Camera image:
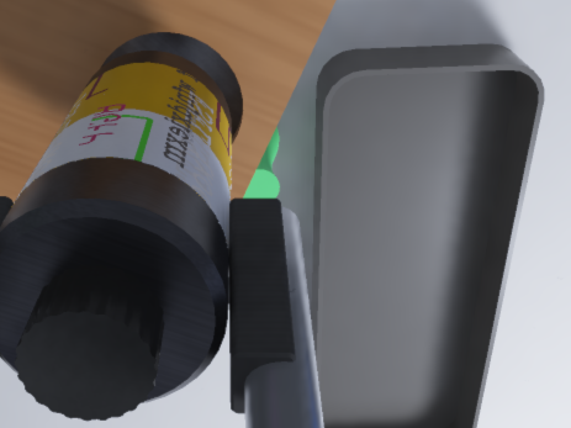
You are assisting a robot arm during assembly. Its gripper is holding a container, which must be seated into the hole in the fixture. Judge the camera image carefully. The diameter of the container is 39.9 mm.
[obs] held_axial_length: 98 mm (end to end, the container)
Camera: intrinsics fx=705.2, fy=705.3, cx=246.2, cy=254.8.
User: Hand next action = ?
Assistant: Tilt the container's back end 2 degrees to the far side, pivoting on its leading end. Move the container 2.3 mm right and 1.4 mm to the near side. Then push it straight in.
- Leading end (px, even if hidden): (155, 125)
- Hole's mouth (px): (168, 107)
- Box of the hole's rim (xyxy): [92, 32, 243, 175]
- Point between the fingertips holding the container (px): (125, 227)
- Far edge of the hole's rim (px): (154, 173)
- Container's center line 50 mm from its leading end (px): (130, 212)
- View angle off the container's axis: 21 degrees
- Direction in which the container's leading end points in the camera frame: [-0.01, -0.51, 0.86]
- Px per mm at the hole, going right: 3.7
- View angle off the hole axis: 22 degrees
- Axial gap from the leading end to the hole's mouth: 10.3 mm
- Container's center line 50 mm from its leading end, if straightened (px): (134, 222)
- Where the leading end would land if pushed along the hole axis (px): (158, 110)
